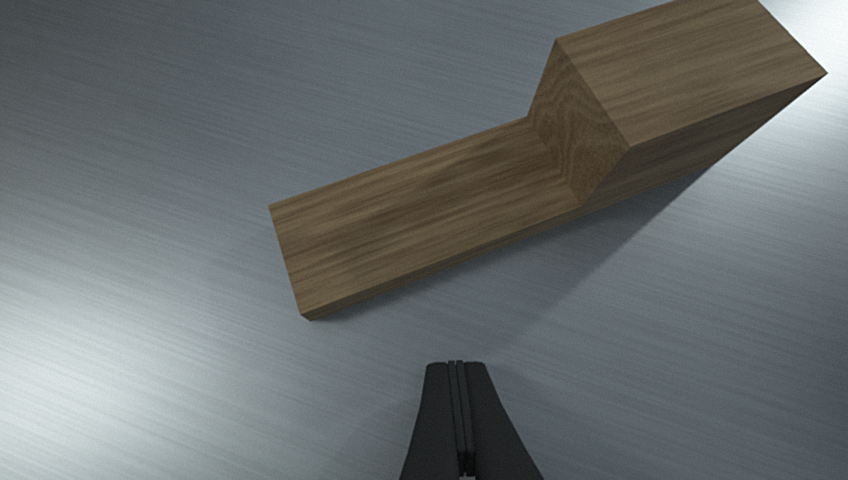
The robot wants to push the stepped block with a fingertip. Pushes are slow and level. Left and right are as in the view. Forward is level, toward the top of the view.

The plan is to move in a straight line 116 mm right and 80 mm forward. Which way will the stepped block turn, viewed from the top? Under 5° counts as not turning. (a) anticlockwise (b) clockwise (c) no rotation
c

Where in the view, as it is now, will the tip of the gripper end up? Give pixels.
(796, 118)

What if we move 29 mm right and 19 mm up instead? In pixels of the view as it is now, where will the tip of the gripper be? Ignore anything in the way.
(594, 366)

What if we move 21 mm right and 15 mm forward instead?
(531, 314)
